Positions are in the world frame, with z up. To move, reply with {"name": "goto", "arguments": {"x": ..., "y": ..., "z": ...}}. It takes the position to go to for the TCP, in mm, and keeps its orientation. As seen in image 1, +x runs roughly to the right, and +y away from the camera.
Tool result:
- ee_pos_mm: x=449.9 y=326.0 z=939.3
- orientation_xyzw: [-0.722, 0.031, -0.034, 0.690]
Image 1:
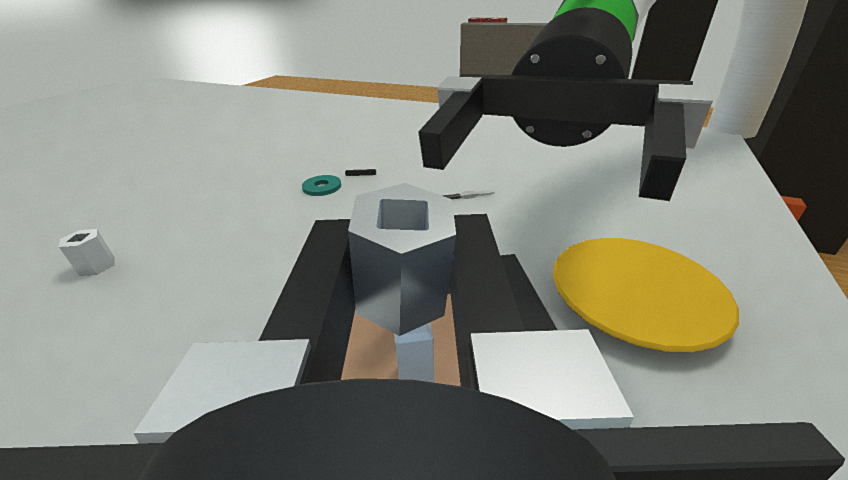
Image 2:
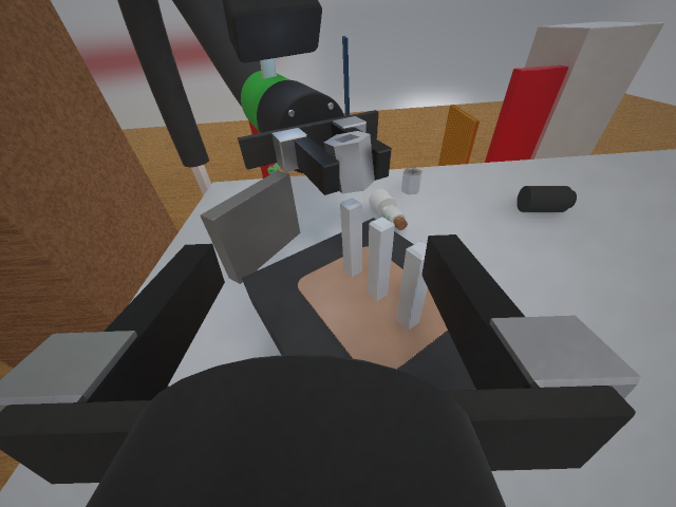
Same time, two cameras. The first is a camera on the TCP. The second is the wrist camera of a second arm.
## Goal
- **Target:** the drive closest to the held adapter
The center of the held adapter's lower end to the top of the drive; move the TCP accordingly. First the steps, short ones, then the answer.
Now at x=449.9 y=326.0 z=939.3
Move by x=2.8 y=0.4 z=-13.1
x: 449.9 + 2.8 = 452.7
y: 326.0 + 0.4 = 326.4
z: 939.3 - 13.1 = 926.2
Answer: {"name": "goto", "arguments": {"x": 452.7, "y": 326.4, "z": 926.2}}
